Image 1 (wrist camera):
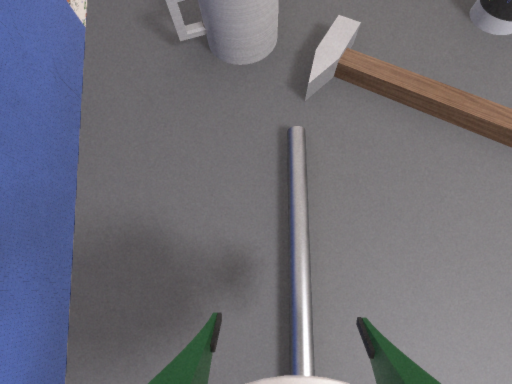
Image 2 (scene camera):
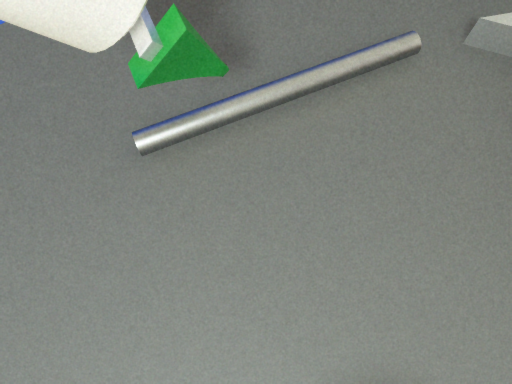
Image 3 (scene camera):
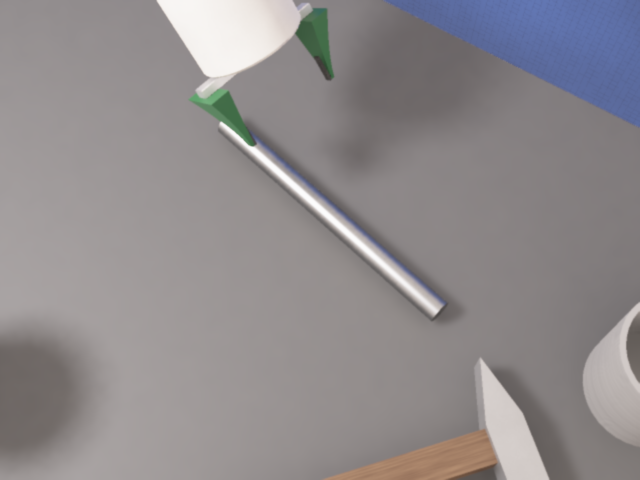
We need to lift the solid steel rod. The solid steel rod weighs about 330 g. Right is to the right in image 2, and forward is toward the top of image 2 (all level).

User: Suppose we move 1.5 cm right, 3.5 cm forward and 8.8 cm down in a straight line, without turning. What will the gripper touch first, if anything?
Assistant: The solid steel rod
